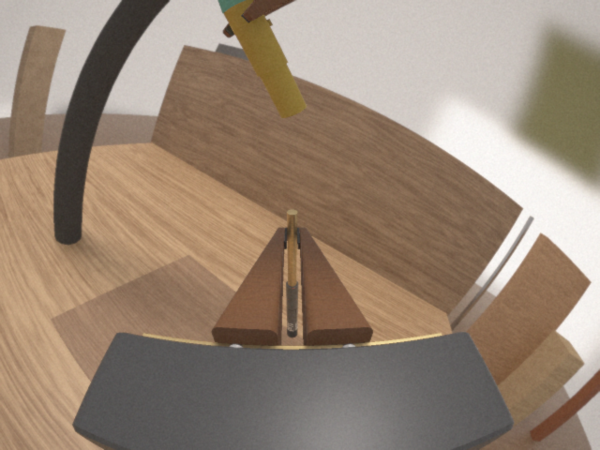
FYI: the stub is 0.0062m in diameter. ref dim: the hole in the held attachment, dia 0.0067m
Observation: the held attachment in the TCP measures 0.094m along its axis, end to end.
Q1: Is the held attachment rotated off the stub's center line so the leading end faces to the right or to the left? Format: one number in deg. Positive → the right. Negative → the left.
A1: +25
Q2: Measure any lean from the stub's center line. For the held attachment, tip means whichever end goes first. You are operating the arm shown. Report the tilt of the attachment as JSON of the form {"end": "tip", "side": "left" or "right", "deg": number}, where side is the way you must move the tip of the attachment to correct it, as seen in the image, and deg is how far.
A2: {"end": "tip", "side": "left", "deg": 25}
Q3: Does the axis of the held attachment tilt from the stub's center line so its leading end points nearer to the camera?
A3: no
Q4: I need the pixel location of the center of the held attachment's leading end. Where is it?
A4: (293, 111)
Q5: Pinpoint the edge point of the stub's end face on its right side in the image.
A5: (297, 212)
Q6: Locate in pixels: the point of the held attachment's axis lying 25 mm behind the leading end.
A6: (271, 67)
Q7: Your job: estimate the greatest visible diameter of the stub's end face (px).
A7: 11
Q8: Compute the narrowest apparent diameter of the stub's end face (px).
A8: 5
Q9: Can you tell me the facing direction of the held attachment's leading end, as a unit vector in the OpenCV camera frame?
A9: [0.40, 0.70, 0.60]
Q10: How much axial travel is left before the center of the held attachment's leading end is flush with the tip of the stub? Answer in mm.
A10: 58 mm
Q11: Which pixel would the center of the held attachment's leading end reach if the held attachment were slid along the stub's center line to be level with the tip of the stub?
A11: (292, 213)
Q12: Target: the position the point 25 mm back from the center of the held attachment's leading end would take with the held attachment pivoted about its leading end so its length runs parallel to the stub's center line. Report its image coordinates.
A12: (294, 62)
